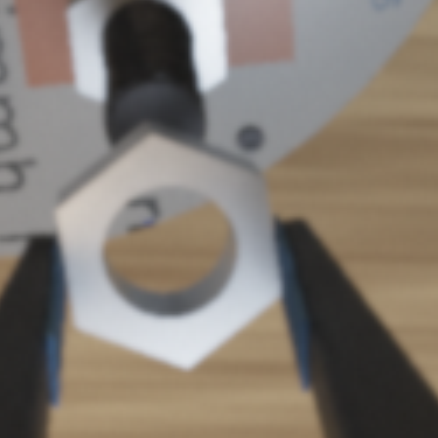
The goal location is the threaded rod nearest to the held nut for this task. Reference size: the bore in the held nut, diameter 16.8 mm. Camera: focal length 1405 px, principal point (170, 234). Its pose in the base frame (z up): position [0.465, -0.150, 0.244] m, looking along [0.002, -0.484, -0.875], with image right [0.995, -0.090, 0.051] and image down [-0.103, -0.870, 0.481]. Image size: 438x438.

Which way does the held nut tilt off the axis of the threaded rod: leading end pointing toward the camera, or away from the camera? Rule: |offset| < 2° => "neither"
away

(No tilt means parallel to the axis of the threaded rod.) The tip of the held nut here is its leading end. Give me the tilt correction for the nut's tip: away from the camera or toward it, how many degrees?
Toward the camera, 17°

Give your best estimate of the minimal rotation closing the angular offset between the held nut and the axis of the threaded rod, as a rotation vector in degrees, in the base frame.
[17, -2, 0]

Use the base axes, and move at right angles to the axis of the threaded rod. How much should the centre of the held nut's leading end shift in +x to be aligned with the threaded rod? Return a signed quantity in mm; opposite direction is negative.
0

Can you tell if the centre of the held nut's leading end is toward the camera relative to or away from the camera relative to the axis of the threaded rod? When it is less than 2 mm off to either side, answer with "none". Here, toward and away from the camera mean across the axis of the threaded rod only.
none

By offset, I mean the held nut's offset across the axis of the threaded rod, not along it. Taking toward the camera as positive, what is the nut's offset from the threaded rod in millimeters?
-1 mm

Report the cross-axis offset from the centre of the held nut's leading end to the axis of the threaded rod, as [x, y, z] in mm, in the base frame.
[0.4, 1.1, 0.0]

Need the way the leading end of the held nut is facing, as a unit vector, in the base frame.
[-0.03, -0.29, -0.96]

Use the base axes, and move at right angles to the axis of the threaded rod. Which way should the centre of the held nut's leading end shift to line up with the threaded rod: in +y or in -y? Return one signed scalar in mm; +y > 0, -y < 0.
1

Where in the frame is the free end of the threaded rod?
(156, 128)

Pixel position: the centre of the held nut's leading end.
(164, 230)

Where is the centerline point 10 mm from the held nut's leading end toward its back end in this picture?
(168, 246)

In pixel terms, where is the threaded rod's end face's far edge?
(160, 171)

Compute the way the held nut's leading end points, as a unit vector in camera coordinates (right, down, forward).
[-0.06, -0.21, 0.98]

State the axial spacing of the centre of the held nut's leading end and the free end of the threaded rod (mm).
30

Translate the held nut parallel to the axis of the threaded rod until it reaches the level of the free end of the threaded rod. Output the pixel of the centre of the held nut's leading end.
(154, 135)

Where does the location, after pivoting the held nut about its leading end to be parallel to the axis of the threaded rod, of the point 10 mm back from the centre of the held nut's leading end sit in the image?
(168, 268)
